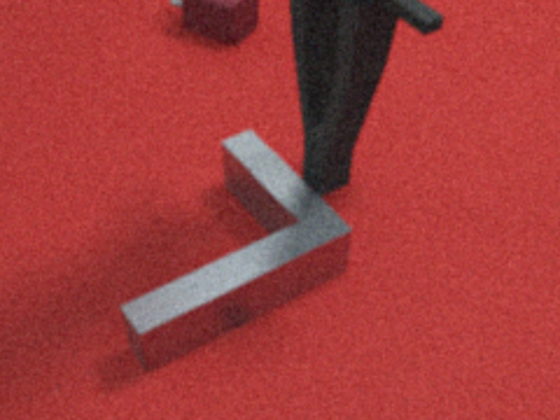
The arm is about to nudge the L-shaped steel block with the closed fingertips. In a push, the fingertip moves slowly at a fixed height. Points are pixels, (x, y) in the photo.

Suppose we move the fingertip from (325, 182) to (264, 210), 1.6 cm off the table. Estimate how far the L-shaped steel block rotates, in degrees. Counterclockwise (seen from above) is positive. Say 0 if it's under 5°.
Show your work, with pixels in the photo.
In the photo, it goes mostly left.
The center of mass is at (254, 250).
The push's line passes above the center of mass.
Pushing left, above the center of mass, turns it counterclockwise.
Answer: 9
